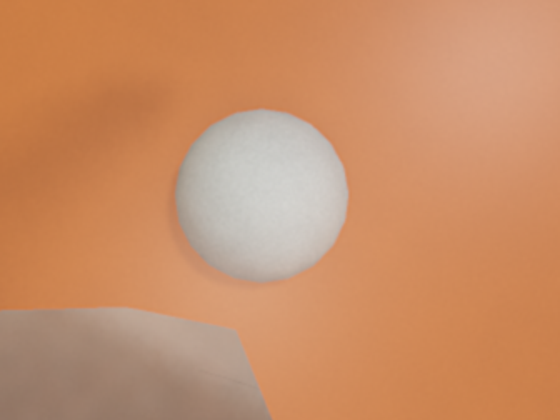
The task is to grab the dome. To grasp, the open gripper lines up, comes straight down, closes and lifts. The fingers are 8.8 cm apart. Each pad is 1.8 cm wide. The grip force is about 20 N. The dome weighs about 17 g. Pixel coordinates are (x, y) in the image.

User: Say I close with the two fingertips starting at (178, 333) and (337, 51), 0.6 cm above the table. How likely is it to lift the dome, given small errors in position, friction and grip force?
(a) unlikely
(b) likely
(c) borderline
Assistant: b
